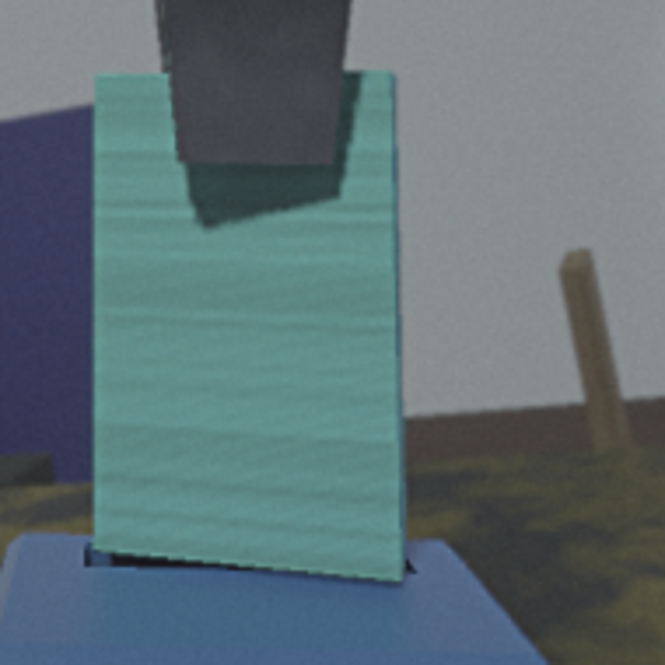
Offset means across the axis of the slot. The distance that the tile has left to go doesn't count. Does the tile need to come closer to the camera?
No.
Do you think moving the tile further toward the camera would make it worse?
Yes
